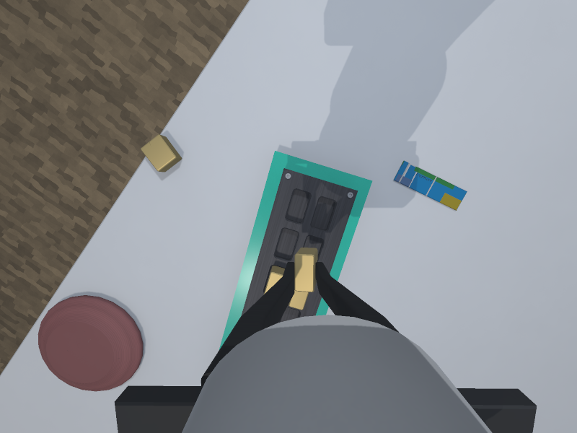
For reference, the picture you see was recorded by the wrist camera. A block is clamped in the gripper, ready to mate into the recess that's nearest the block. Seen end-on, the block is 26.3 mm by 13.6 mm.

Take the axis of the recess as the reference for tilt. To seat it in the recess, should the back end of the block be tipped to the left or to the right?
right
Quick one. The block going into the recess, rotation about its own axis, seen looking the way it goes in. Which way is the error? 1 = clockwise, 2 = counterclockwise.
2
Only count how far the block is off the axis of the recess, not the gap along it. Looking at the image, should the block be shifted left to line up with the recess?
No
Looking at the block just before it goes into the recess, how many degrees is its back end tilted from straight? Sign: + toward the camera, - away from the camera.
+5°
